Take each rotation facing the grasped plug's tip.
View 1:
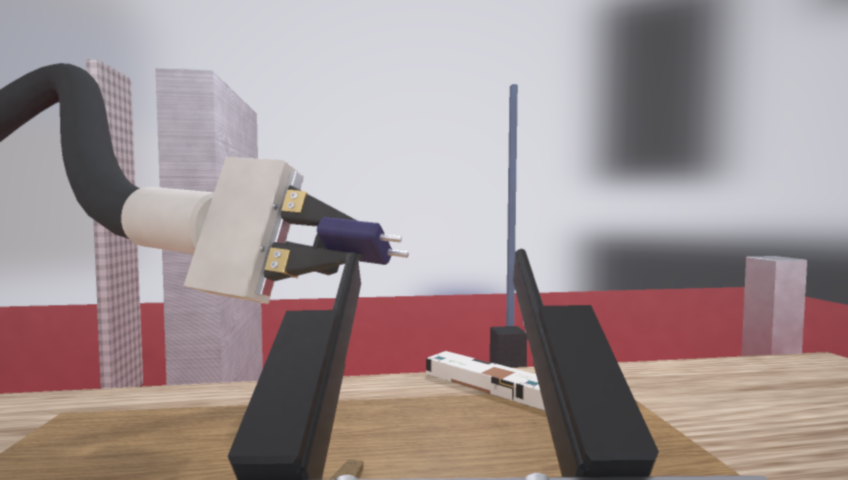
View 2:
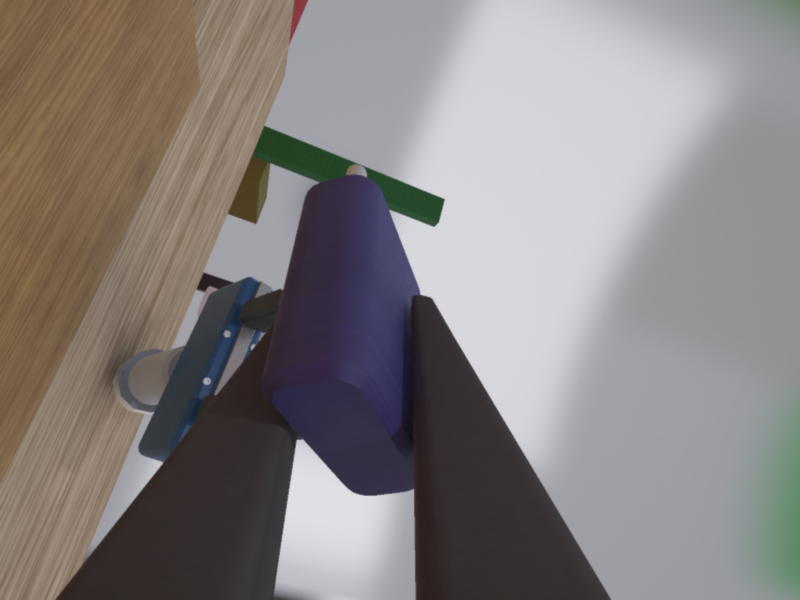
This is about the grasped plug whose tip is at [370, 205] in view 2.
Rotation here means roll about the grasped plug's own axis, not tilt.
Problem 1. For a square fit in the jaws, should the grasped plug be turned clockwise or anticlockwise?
Anticlockwise

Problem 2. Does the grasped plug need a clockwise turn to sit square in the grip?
No
